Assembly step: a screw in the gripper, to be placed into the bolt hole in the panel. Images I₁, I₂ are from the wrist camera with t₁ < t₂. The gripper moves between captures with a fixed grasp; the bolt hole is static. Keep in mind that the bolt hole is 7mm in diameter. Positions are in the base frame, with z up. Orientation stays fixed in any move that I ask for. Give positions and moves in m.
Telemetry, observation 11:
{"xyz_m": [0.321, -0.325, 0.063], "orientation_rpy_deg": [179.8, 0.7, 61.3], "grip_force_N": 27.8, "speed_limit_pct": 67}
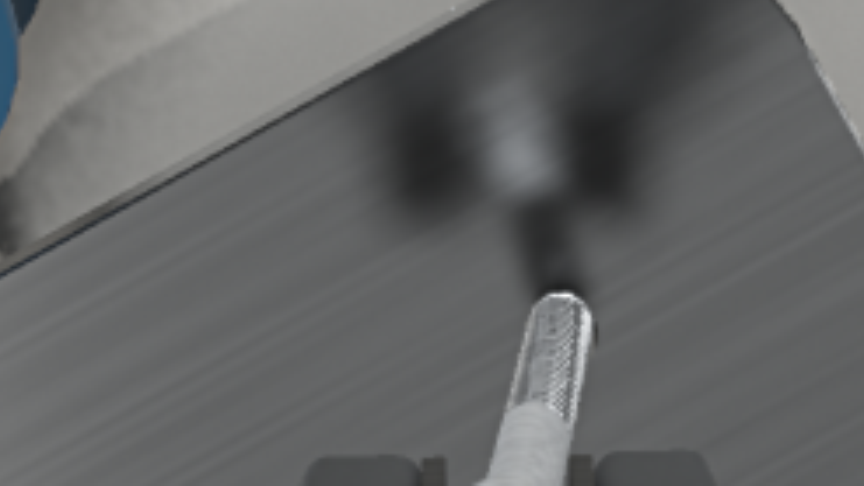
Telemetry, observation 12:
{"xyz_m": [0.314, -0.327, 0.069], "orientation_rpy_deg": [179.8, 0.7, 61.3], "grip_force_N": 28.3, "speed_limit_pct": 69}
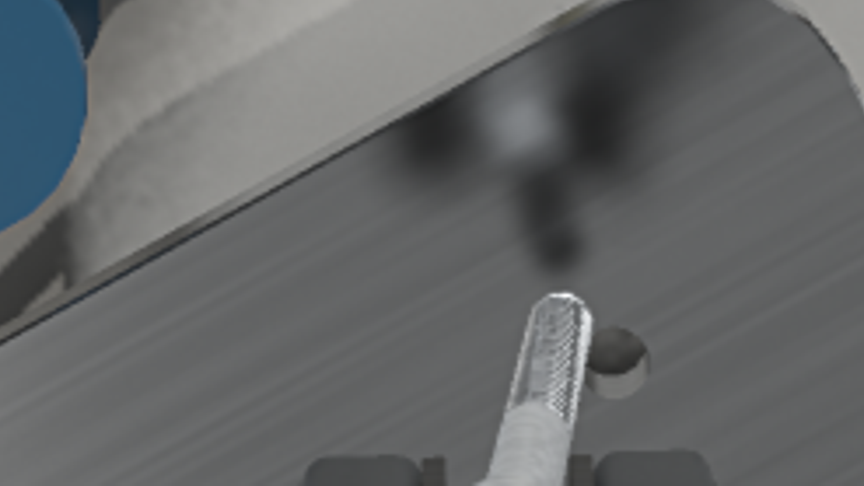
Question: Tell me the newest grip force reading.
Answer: 28.3 N

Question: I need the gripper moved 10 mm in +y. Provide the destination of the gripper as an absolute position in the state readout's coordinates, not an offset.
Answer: [0.314, -0.317, 0.069]
